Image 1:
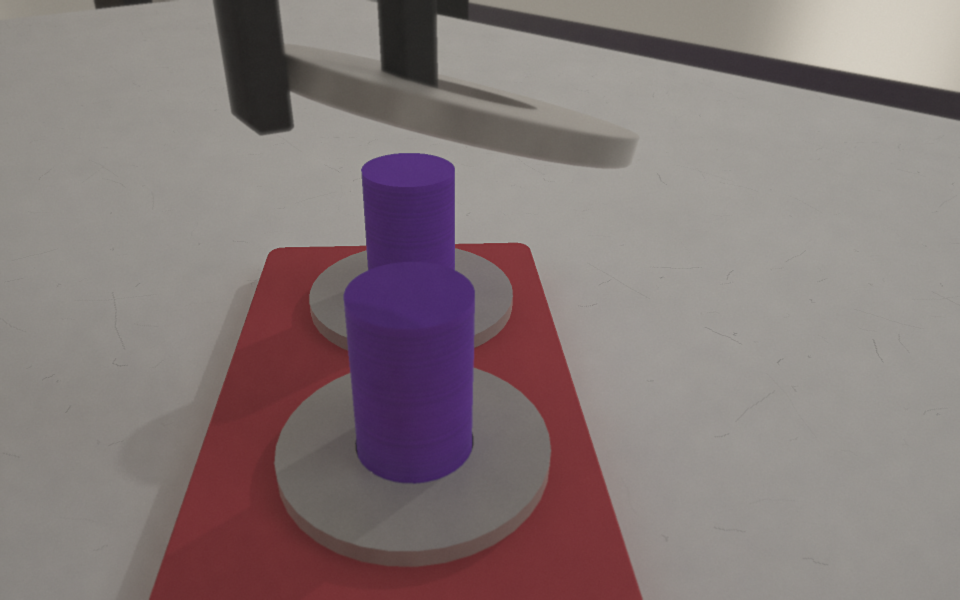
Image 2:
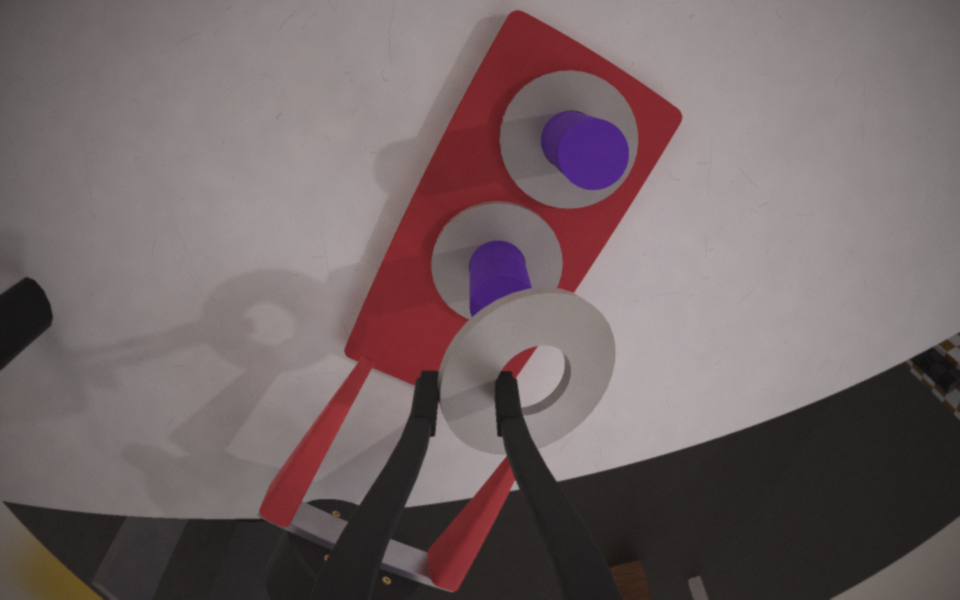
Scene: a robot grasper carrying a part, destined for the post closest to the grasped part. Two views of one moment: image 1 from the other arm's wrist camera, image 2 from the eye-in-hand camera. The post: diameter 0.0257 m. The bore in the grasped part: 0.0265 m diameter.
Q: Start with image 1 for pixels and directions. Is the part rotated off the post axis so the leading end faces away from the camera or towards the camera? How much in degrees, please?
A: 10.9° towards

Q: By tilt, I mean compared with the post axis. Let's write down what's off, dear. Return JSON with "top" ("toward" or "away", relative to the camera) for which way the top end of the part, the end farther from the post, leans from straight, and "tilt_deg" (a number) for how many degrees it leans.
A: {"top": "away", "tilt_deg": 10.9}

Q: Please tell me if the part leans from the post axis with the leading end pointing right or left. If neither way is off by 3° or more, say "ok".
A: Left

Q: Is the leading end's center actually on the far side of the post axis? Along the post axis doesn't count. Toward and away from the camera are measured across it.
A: No
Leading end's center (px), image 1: (454, 117)
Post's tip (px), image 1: (409, 292)
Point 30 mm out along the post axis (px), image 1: (404, 145)
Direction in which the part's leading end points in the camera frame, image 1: [-0.24, 0.91, 0.33]
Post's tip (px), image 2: (502, 306)
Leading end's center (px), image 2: (528, 374)
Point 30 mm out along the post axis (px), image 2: (508, 349)
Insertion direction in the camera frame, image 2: [-0.02, -0.45, 0.89]
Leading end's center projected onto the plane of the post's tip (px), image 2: (518, 320)
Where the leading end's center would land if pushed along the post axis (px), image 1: (453, 298)
